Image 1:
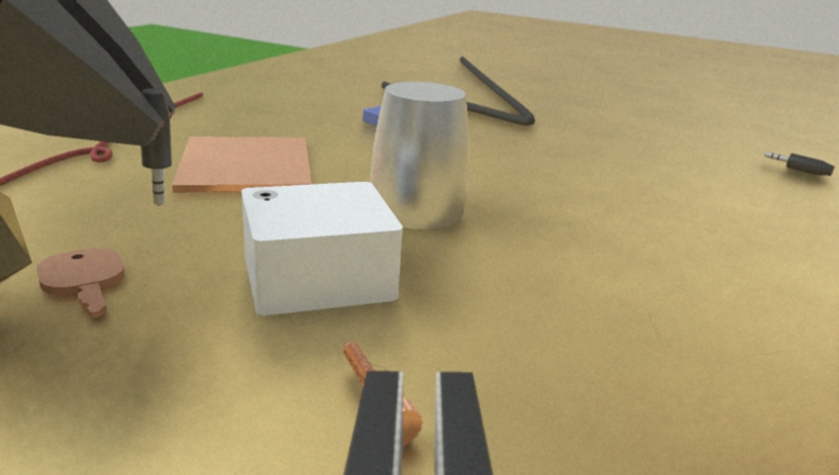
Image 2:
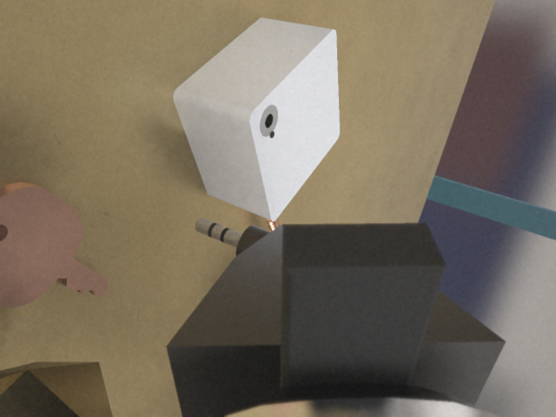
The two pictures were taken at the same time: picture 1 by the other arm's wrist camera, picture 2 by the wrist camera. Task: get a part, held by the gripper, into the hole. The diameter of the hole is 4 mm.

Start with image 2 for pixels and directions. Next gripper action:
Tilt the part's back end 3° nearer to the camera, pivoting on its leading end. Shift the part 31.1 mm toward the top of the picture and 16.8 mm further from the camera. Then push it straight in.
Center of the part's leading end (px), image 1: [159, 204]
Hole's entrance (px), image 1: [265, 194]
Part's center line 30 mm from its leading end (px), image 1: [154, 115]
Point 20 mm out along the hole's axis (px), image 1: [263, 140]
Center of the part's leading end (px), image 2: [198, 224]
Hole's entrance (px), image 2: [269, 120]
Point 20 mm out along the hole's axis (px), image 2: [334, 139]
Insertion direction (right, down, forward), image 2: [-0.83, -0.32, 0.45]
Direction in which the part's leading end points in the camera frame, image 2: [-0.86, -0.31, 0.40]
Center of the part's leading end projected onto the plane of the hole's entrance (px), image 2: [194, 222]
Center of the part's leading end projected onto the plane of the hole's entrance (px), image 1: [159, 207]
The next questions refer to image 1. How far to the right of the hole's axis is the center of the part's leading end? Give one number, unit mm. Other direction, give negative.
-34.7
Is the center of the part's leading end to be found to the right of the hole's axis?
No
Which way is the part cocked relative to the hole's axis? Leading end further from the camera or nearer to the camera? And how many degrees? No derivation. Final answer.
Further, 1°
